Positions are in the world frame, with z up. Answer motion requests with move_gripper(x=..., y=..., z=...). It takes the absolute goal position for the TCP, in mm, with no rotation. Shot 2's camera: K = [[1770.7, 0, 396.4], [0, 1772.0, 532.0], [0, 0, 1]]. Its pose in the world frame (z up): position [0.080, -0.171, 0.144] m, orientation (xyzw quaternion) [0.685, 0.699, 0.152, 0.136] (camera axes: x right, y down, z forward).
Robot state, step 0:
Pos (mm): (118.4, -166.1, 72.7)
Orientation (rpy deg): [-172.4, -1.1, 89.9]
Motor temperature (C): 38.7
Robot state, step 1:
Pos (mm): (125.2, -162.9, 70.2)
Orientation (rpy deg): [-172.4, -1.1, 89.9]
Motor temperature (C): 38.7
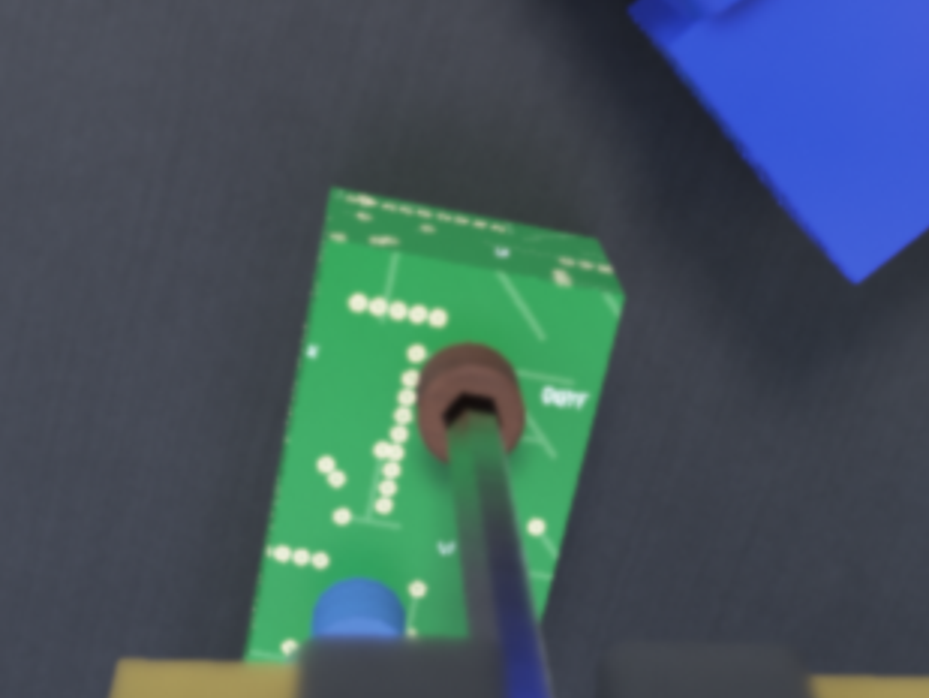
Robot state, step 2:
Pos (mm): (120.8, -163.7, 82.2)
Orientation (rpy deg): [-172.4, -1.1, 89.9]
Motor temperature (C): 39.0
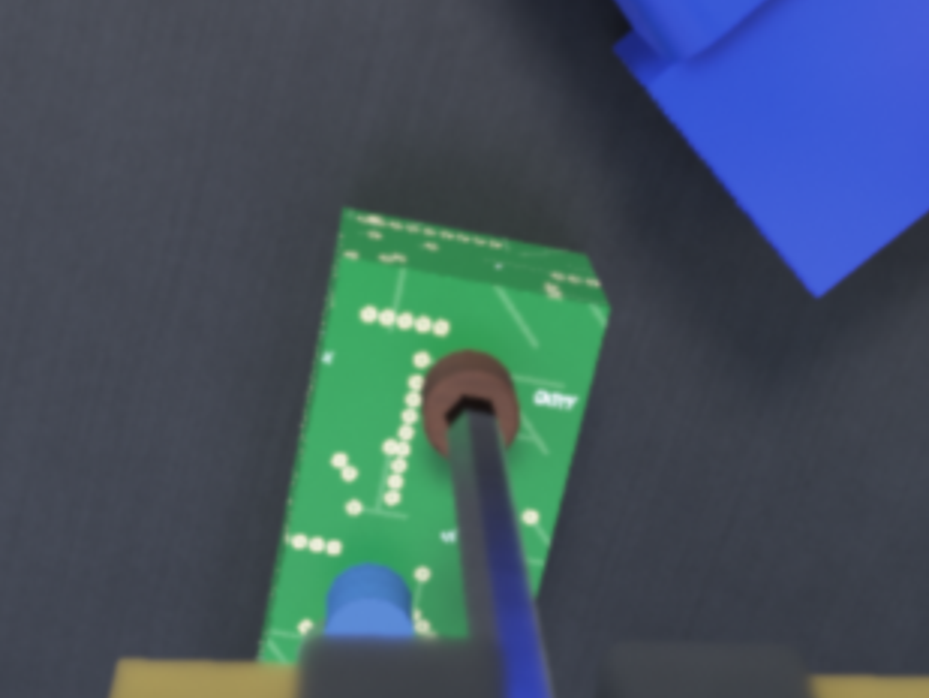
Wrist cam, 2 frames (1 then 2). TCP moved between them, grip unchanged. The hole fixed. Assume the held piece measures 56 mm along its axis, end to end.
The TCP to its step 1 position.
move_gripper(x=125.2, y=-162.9, z=70.2)
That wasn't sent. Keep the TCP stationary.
move_gripper(x=120.8, y=-163.7, z=82.2)
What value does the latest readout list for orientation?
[-172.4, -1.1, 89.9]
